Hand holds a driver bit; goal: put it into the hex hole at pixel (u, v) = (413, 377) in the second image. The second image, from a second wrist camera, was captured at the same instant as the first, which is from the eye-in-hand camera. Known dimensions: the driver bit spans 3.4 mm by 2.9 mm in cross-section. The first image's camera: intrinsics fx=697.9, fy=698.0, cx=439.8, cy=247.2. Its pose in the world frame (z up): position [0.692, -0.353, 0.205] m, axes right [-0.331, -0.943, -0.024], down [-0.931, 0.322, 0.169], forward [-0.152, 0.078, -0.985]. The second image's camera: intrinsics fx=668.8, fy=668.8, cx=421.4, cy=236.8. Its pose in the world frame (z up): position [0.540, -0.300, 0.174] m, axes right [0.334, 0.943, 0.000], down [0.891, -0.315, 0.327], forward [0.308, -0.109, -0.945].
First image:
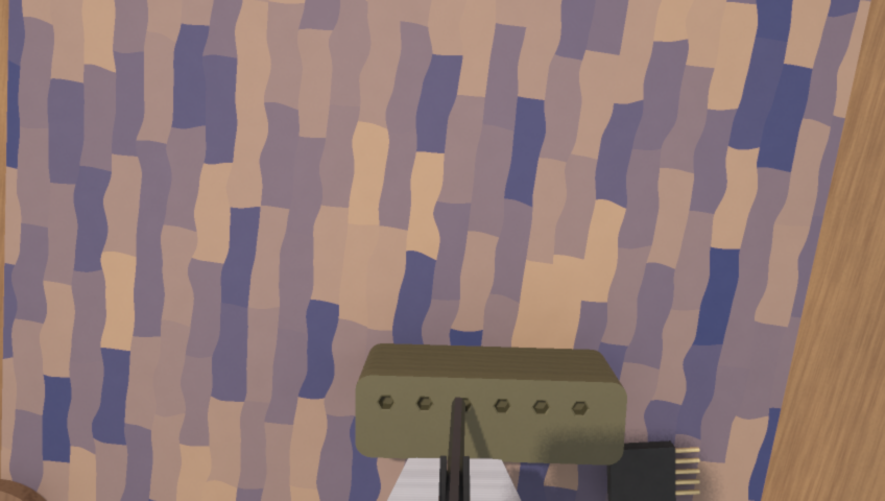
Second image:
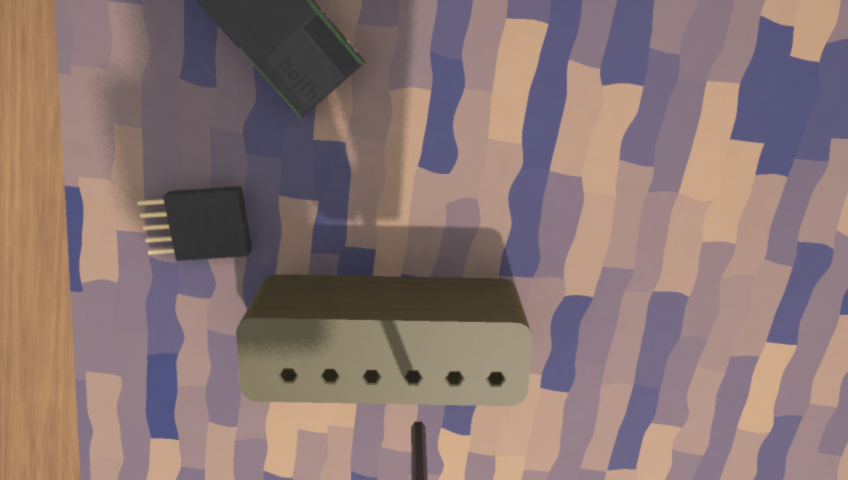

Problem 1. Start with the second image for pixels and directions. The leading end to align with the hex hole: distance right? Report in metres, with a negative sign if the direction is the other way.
-0.0014
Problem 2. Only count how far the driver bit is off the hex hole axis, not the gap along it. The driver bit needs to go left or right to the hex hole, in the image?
Left
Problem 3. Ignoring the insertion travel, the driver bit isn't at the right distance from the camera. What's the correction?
Bring it closer to the camera.
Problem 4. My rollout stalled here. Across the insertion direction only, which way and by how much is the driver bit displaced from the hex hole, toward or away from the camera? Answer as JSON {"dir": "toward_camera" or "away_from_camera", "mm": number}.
{"dir": "away_from_camera", "mm": 5.7}
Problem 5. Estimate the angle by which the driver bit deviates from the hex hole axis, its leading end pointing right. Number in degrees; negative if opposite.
-1
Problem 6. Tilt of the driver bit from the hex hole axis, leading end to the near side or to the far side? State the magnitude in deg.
0°
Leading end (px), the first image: [458, 402]
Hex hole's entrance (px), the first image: [463, 405]
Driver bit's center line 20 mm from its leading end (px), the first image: [456, 437]
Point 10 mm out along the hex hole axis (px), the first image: [463, 420]
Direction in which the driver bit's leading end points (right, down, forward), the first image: [0.04, -0.17, 0.98]
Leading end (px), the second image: [418, 426]
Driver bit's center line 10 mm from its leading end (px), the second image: [418, 453]
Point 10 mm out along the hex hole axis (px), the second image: [412, 400]
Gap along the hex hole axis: 0.0121 m
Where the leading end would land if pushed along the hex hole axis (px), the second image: [418, 397]
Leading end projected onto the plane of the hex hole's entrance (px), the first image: [458, 384]
